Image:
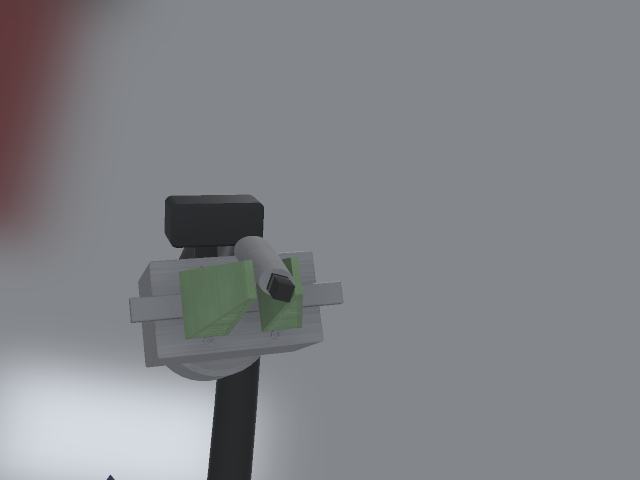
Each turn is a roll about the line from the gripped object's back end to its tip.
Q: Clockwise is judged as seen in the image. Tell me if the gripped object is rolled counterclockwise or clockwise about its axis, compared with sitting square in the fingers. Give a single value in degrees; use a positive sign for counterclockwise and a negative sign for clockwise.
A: -17
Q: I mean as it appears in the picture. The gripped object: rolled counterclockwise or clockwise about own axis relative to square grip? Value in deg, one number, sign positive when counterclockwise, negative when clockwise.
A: -17
